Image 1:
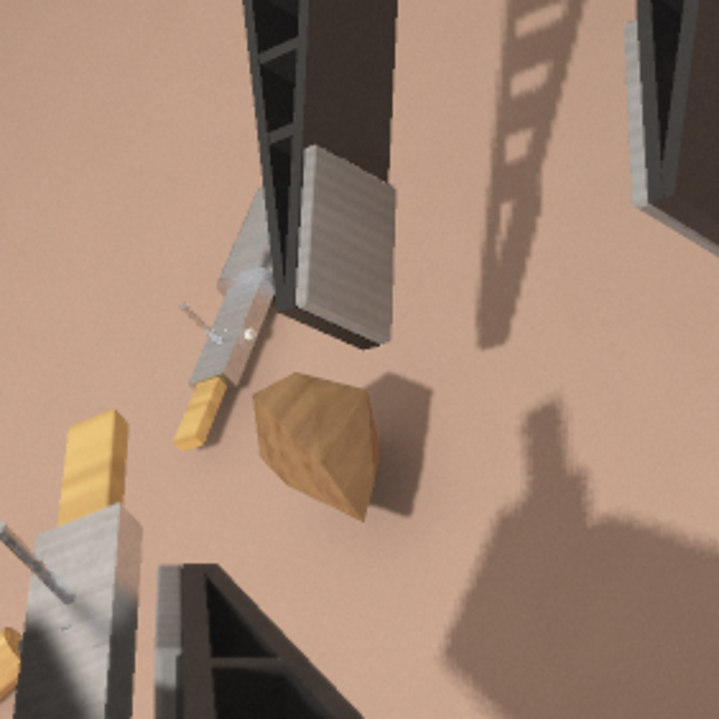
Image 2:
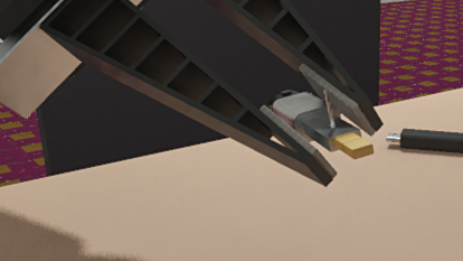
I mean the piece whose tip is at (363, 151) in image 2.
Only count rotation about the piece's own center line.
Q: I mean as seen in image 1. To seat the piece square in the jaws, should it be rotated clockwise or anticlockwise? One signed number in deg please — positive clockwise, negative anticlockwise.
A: +32
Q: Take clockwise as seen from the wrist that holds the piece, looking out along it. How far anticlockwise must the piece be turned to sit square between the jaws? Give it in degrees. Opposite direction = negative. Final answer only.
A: -32
